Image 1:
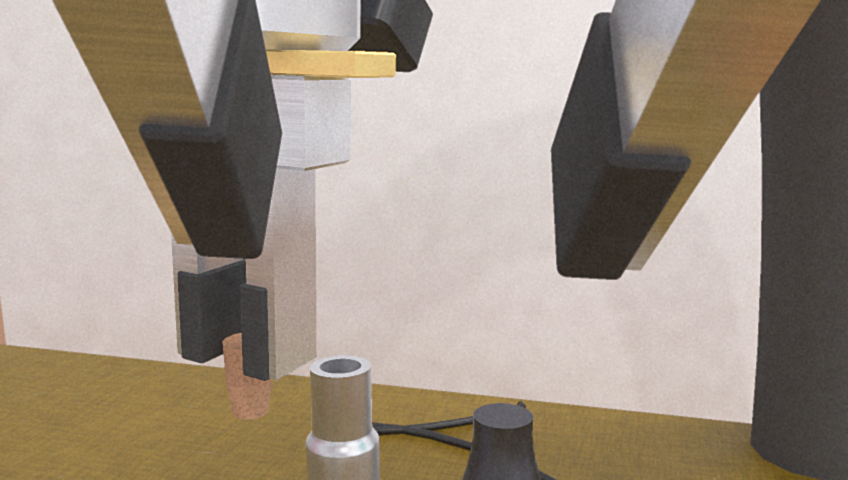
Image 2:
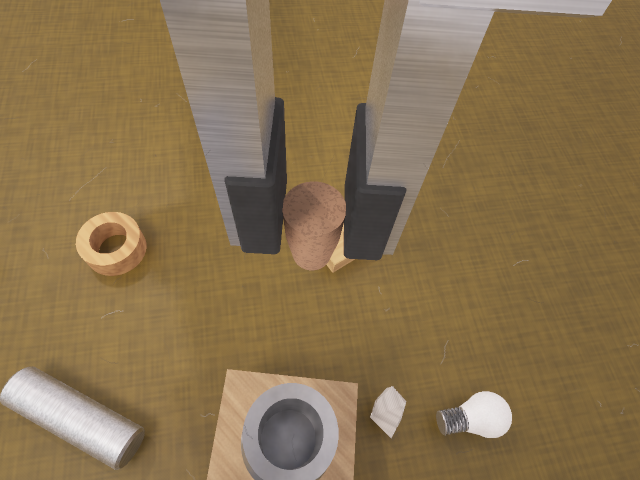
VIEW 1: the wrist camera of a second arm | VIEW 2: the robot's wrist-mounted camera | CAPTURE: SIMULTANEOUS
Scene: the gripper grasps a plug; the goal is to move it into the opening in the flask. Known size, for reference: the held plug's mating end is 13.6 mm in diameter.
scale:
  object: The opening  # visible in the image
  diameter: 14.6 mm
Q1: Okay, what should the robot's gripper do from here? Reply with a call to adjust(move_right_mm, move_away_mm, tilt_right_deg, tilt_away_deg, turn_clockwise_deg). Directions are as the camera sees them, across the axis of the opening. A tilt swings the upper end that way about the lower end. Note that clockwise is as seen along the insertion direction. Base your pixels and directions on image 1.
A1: adjust(29.1, 33.7, -1, 2, 0)
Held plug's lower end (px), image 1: (250, 411)
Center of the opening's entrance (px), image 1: (340, 365)
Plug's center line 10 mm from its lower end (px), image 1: (249, 380)
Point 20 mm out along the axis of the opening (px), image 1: (339, 310)
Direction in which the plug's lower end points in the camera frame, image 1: [-0.03, 0.97, 0.23]
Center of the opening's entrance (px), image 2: (290, 432)
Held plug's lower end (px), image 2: (311, 253)
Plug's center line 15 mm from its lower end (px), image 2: (313, 224)
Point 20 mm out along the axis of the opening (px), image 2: (294, 424)
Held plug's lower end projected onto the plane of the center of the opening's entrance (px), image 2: (311, 253)
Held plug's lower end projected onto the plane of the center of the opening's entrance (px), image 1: (250, 412)
